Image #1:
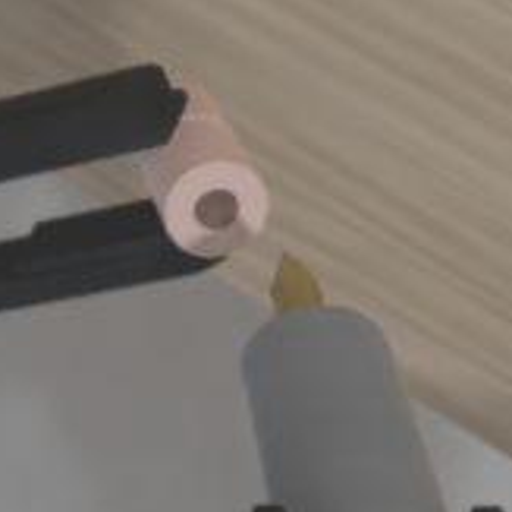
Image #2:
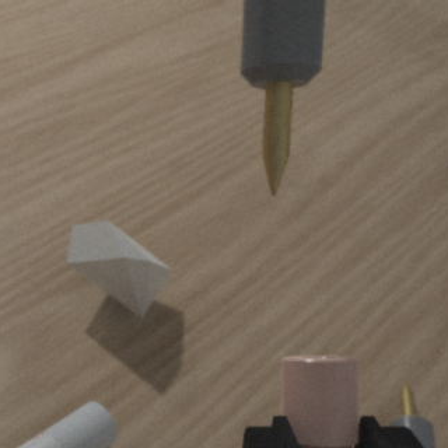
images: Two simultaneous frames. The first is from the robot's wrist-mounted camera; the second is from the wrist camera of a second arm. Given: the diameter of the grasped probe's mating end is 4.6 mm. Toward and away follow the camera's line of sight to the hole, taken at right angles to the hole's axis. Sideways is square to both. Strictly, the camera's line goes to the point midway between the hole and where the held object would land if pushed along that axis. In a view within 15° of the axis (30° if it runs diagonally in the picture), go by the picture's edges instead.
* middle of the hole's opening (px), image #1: (217, 211)
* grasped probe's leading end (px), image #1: (285, 254)
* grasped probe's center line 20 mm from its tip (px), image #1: (314, 364)
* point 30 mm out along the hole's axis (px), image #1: (280, 330)
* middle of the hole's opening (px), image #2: (319, 357)
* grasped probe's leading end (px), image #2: (273, 195)
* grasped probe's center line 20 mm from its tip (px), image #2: (280, 75)
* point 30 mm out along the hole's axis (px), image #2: (319, 179)
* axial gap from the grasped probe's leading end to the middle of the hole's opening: 28.0 mm
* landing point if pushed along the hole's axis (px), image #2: (274, 357)
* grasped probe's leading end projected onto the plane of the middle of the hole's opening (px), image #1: (224, 151)
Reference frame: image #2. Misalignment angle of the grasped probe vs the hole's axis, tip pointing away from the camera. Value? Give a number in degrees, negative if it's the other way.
7
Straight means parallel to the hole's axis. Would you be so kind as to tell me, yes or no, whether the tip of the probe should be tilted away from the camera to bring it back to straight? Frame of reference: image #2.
No
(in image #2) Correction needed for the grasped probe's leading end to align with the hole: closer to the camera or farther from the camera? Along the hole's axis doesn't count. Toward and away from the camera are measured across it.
closer
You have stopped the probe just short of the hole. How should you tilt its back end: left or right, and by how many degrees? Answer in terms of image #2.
Left, 3°
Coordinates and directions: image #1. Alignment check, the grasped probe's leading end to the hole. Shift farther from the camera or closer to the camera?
farther
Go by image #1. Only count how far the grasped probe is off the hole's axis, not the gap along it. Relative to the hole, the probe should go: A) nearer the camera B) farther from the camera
B
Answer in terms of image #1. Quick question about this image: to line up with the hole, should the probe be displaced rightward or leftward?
It should be displaced leftward.
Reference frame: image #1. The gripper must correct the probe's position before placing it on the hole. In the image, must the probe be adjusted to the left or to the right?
To the left
